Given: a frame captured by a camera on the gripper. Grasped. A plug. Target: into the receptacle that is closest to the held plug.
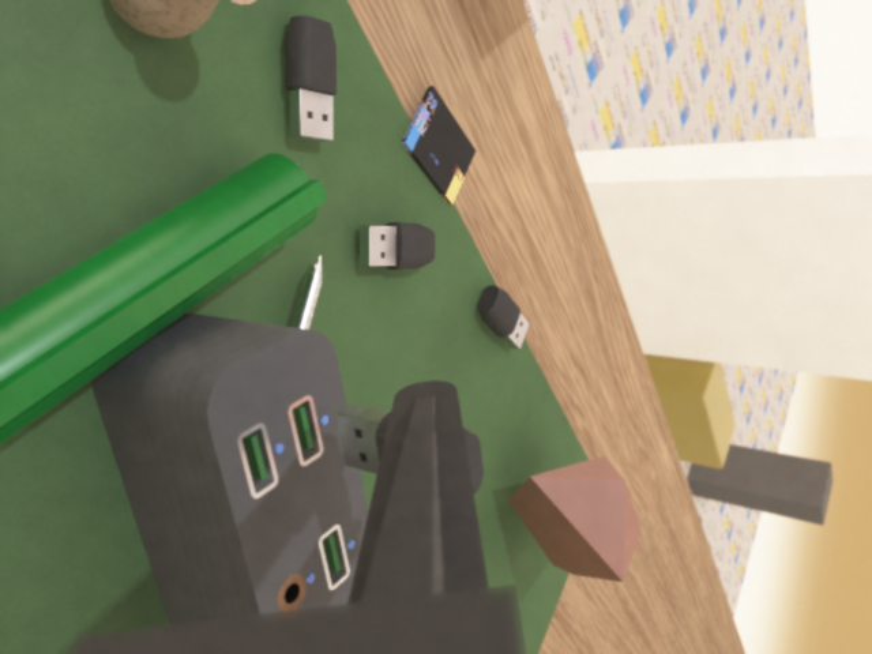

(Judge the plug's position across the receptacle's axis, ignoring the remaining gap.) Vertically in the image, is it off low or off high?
High

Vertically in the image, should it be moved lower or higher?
Lower

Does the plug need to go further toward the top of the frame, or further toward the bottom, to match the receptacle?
Further toward the bottom
